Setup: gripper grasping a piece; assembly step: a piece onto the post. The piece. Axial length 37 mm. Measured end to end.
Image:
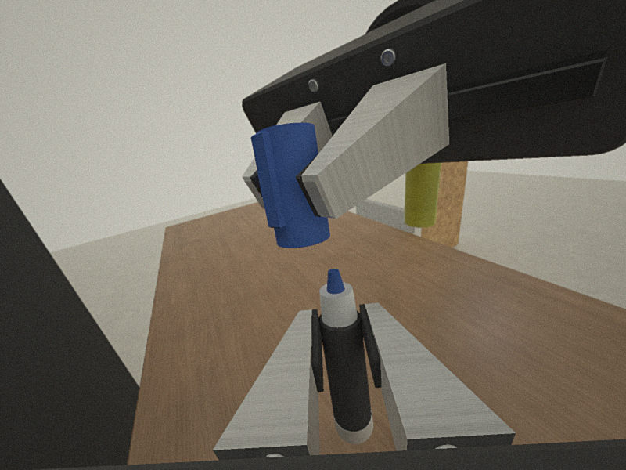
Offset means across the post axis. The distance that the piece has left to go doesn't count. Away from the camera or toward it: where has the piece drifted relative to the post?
Toward it
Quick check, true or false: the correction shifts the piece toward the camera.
False
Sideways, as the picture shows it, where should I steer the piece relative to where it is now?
Further right
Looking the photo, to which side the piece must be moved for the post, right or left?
Right
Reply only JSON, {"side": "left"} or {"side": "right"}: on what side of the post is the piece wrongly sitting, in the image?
{"side": "left"}
